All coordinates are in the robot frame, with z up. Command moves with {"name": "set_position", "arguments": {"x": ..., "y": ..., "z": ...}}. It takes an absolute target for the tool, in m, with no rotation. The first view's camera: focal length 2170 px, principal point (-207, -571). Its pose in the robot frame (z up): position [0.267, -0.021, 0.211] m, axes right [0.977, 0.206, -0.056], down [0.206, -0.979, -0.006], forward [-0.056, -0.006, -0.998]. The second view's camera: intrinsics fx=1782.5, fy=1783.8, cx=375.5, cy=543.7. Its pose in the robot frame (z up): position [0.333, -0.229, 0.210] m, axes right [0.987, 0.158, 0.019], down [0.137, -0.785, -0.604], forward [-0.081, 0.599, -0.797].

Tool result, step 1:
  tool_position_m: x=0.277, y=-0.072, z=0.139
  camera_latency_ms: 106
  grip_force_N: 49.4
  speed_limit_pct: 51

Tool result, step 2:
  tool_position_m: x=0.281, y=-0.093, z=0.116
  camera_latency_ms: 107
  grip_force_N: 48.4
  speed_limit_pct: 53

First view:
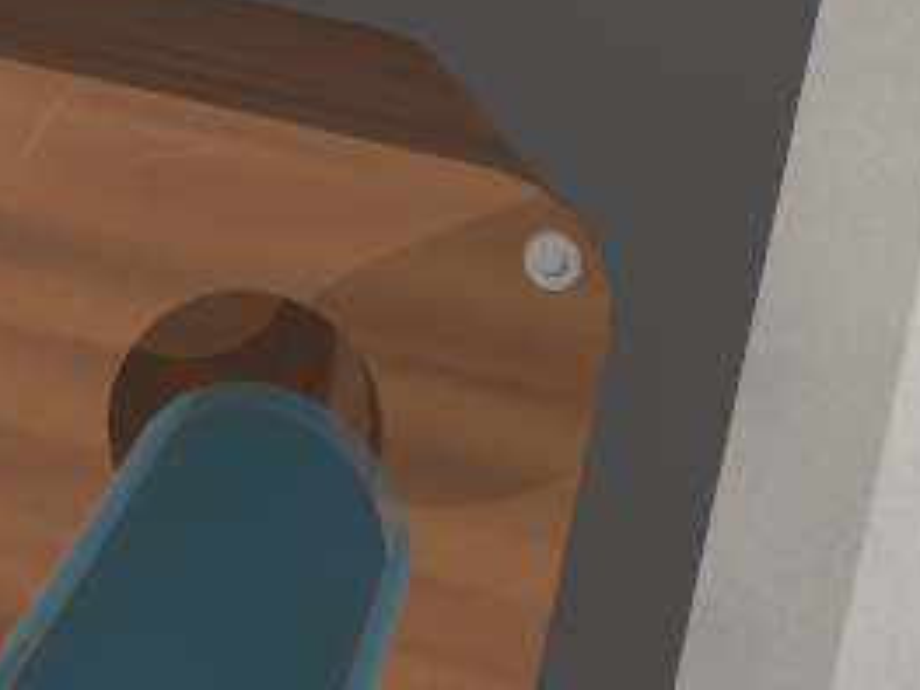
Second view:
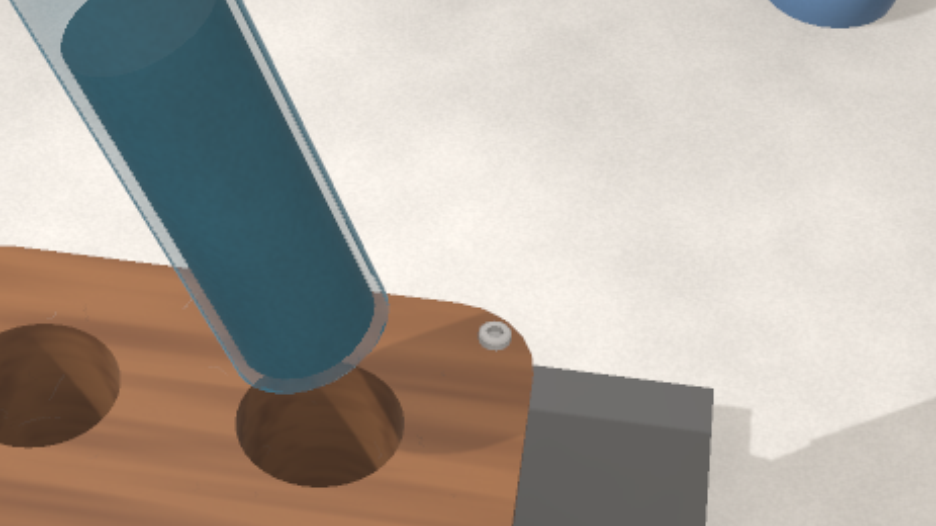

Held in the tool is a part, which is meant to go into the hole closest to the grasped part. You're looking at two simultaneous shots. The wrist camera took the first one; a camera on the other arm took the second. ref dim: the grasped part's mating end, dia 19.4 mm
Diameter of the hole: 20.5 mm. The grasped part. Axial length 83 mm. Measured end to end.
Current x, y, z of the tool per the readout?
x=0.281, y=-0.093, z=0.116

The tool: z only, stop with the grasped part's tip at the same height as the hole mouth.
{"name": "set_position", "arguments": {"x": 0.281, "y": -0.093, "z": 0.101}}

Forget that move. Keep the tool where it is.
{"name": "set_position", "arguments": {"x": 0.281, "y": -0.093, "z": 0.116}}

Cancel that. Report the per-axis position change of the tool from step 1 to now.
x=0.004, y=-0.021, z=-0.023
